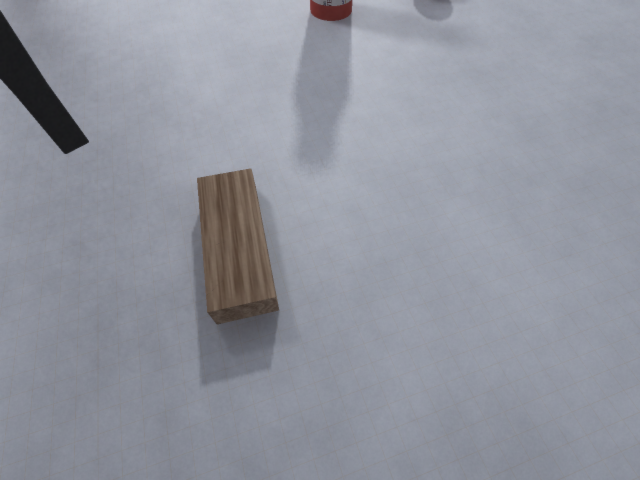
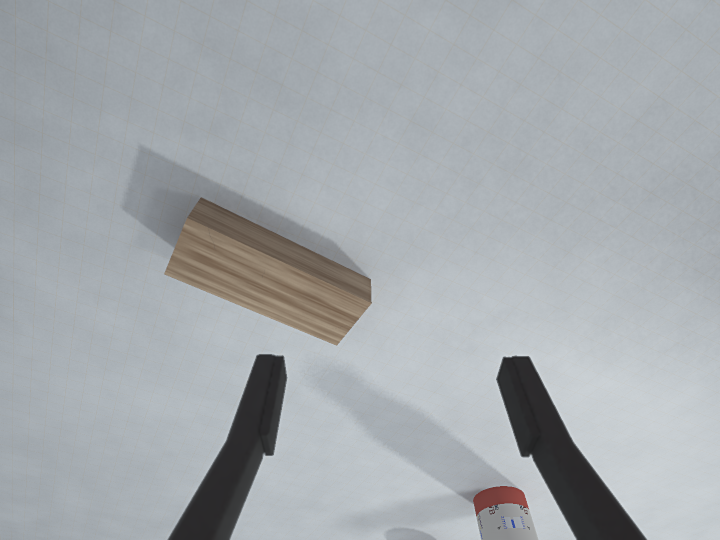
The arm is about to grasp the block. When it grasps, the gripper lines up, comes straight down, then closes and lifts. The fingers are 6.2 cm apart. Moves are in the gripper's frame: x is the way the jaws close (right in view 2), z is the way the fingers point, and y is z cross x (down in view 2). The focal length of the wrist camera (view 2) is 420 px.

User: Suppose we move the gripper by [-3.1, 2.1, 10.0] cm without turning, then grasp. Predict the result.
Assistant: A finger hits the block on the way in.
